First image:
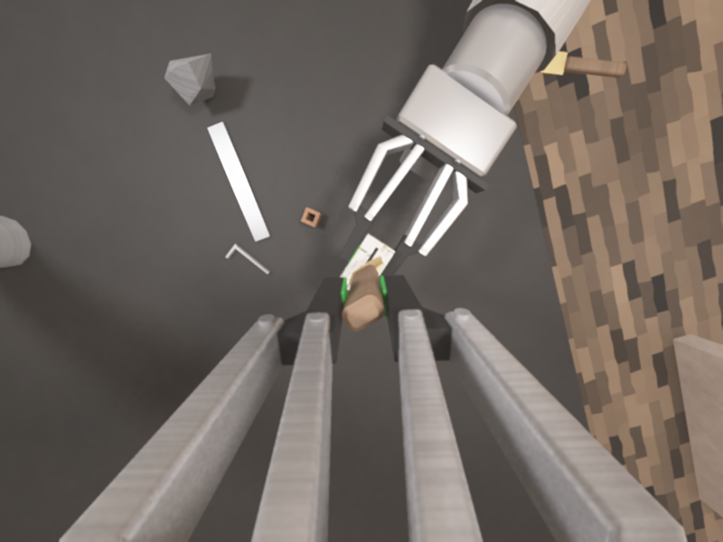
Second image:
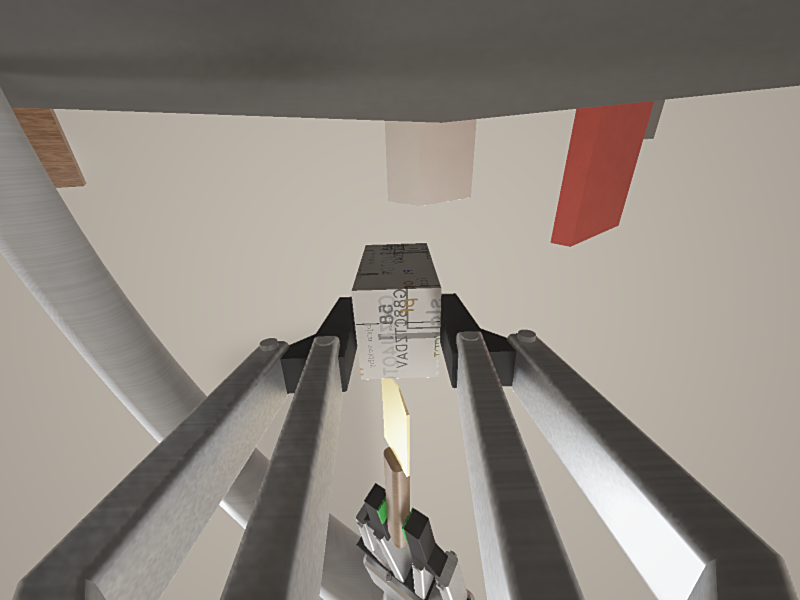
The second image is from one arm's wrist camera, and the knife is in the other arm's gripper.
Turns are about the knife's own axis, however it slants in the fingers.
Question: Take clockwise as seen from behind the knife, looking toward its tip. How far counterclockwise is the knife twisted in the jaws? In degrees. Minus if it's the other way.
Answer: 29.3
